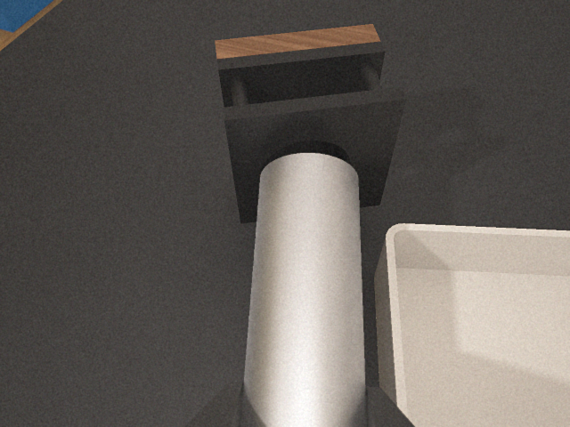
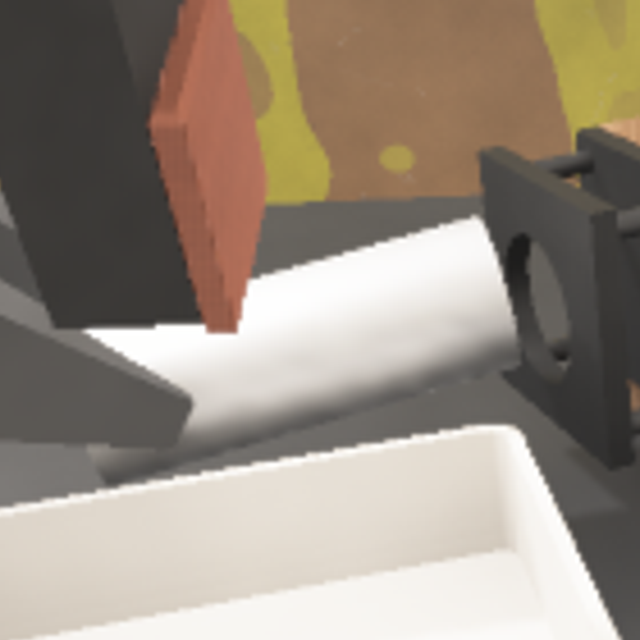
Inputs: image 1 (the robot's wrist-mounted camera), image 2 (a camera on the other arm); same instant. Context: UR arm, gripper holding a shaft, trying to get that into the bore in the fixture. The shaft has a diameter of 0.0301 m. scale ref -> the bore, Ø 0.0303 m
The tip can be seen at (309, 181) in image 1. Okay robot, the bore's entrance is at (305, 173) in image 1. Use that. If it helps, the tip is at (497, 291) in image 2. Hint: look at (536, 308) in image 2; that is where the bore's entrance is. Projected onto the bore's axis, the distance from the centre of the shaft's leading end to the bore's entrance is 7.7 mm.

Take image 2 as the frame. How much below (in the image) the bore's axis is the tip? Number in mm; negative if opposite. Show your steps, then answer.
Tip at (497, 291), bore at (536, 308)
Gap along the axis ≈ 7.7 mm
Pushed straight in, it lands at (533, 282)
Its miss has a component of 25.6 px toward the top of the picture
Scale that way ≈ 5.08 px/mm
Offset = 25.6 / 5.08 = 5.0 mm
Answer: -5.0
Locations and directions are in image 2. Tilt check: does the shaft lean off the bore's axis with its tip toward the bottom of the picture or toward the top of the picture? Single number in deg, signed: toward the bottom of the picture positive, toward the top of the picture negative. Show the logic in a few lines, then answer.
Tip at (497, 291)
50 mm back along its center line: (245, 364)
If it were straight, that would be at (246, 352)
The difference has a component of 11.4 px toward the bottom of the picture
At about 5.38 px/mm, that's 11.4 / 5.38 = 2.1 mm
Its tail end leans asin(2.1 / 50) = 2° that way, so its tip points toward the top of the picture
Answer: -2
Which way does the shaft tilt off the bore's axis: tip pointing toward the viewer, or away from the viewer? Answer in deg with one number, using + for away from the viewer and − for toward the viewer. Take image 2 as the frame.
-13
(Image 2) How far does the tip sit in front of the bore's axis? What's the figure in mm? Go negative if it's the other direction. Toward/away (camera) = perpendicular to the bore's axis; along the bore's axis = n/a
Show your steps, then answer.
Image 2: tip at (497, 291), bore at (536, 308)
Image 1: tip at (309, 181), bore at (305, 173)
Let g be the gap along the axis, d the offset away from image 2's camera, and s the offset downward in image 2
s ≈ -5.0 mm
In image 2 it looks 6.6 mm out along the axis: 0.93 g + 0.36 d = 6.6
In image 1 it looks 0.6 mm across the axis (right is positive): -0.97 d + 0.22 s = 0.6
Solving: g = 7.8 mm, d = -1.8 mm
Answer: 1.8
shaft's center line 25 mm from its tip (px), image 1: (307, 256)
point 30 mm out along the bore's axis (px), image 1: (323, 251)
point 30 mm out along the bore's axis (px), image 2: (393, 344)
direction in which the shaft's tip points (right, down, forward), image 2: [0.95, -0.28, 0.15]
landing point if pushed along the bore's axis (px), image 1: (304, 162)
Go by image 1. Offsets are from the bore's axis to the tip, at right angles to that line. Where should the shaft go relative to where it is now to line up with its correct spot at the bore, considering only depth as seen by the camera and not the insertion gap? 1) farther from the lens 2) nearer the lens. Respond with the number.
1
